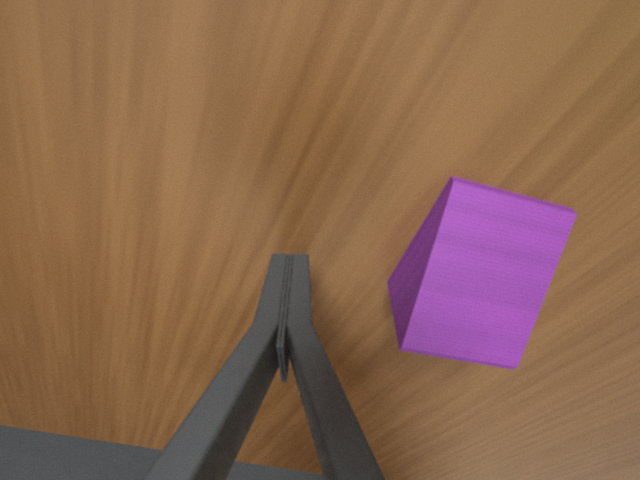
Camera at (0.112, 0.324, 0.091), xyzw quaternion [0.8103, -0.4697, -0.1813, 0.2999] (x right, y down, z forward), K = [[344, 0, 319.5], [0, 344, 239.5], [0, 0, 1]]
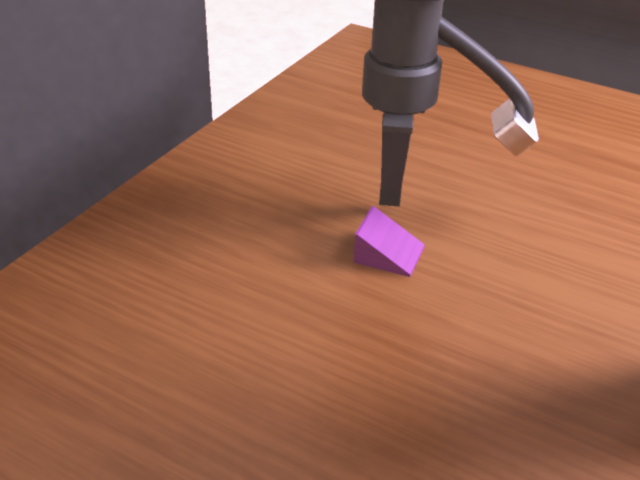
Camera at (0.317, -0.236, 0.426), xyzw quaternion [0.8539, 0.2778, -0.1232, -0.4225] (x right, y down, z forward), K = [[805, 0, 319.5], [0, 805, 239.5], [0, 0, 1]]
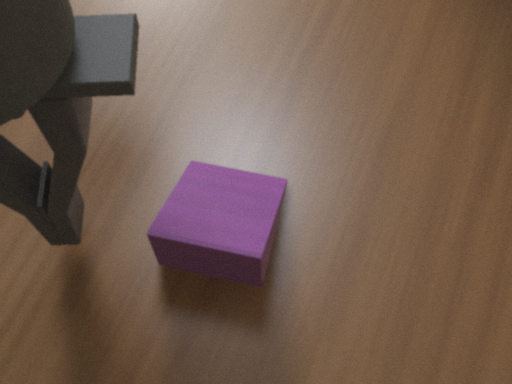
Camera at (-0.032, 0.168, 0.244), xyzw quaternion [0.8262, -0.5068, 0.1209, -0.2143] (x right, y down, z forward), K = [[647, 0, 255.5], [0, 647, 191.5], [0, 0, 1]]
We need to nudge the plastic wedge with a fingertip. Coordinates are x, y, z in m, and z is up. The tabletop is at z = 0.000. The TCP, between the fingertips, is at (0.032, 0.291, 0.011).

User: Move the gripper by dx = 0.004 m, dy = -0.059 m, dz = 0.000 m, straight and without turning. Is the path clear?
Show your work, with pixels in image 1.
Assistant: Path of the gripper's tip: (291, 273) to (432, 320)
Height above the table: 0.011 m to 0.011 m
After 0.031 m, a finger hits the plastic wedge at (401, 350).
Answer: No

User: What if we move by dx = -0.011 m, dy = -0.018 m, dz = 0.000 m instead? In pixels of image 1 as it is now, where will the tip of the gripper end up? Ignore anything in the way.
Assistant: (322, 308)

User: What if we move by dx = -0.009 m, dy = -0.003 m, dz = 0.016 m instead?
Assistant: (282, 328)

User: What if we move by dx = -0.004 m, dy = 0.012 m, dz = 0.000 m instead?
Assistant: (253, 268)

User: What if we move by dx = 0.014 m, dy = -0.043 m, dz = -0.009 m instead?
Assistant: (412, 273)

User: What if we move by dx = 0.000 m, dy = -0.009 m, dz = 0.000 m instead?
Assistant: (314, 283)
